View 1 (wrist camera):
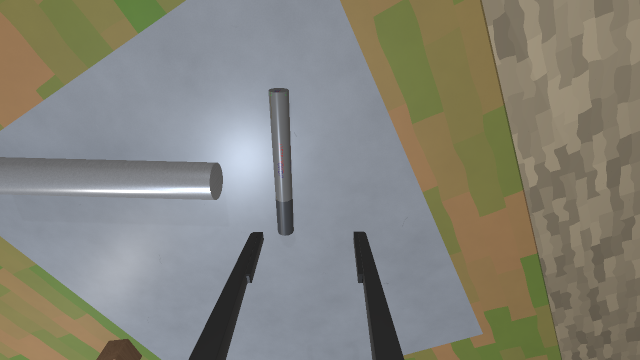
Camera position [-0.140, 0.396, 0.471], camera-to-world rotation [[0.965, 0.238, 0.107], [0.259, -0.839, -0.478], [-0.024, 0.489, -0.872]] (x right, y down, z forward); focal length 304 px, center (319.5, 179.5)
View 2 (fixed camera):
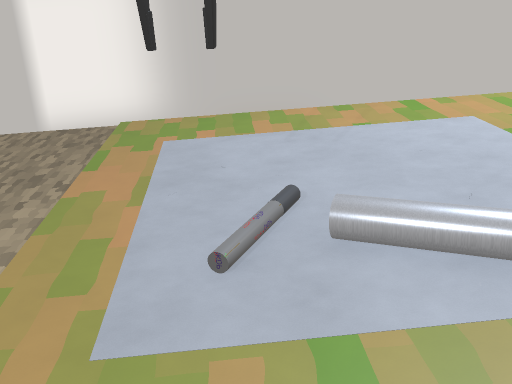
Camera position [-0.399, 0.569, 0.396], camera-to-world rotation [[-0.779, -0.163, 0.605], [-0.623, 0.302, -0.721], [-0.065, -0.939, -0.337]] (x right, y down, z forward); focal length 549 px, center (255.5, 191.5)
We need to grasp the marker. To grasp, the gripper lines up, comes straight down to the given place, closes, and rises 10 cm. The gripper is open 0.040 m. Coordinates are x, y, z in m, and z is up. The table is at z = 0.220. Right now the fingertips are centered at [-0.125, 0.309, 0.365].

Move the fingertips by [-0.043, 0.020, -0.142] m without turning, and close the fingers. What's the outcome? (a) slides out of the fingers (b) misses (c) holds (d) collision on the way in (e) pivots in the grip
c
